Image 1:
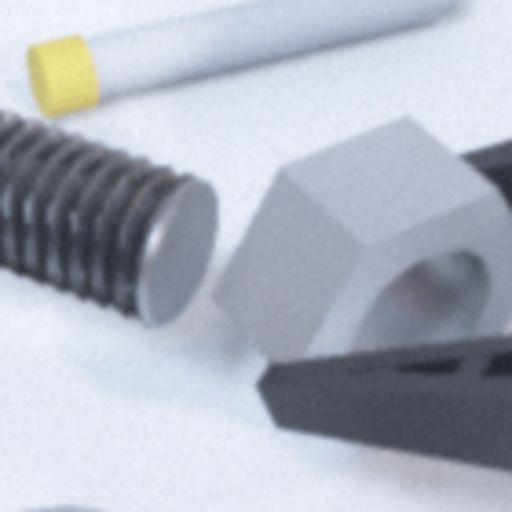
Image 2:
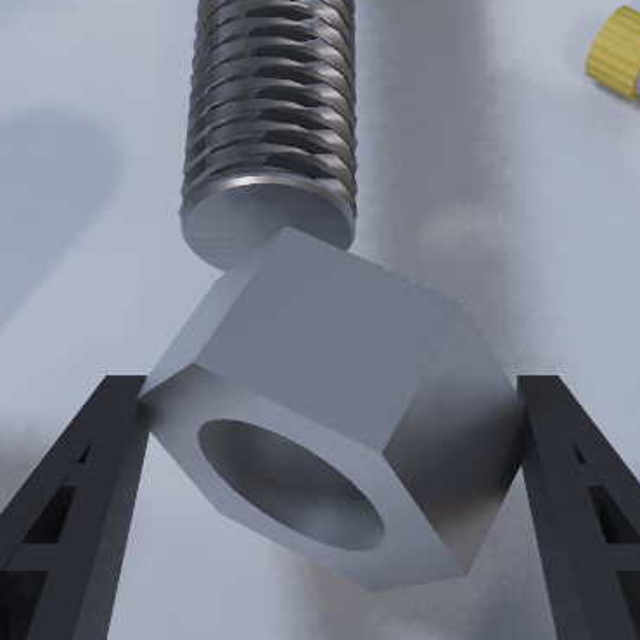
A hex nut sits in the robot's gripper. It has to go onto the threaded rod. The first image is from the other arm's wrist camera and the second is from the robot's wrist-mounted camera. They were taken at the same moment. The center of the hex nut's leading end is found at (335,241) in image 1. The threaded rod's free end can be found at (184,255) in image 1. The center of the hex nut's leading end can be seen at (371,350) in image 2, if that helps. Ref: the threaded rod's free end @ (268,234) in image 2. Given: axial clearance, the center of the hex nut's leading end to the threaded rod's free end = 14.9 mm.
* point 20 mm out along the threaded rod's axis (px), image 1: (333,310)
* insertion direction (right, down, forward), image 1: [-0.86, -0.33, 0.39]
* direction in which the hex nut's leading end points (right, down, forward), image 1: [-0.52, -0.56, 0.64]
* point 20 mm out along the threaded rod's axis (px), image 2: (262,396)
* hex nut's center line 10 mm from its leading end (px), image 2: (324,428)
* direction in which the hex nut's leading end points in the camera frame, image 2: [0.47, -0.70, 0.53]
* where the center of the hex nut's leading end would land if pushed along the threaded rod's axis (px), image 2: (368,232)
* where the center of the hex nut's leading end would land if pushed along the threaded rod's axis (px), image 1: (227,203)
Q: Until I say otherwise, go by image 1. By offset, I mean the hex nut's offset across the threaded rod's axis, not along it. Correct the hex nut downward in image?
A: Yes
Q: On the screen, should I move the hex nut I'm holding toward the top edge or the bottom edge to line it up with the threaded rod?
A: bottom
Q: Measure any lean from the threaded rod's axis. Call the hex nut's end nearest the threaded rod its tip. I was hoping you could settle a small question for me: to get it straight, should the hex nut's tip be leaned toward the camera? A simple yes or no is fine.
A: Yes
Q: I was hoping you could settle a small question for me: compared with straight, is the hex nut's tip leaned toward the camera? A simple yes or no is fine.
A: No
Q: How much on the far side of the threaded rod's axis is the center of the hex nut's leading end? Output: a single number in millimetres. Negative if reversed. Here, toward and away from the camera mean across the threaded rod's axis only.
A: 7.7
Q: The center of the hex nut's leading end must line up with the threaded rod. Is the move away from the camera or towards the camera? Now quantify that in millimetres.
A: 7.7 mm towards
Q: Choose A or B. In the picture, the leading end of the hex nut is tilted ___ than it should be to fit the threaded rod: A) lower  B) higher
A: B
